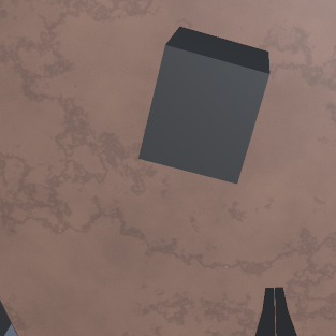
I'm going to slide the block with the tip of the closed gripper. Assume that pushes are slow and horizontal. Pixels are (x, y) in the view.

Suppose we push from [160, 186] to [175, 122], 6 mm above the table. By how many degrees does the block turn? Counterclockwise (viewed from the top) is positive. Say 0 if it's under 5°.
-6
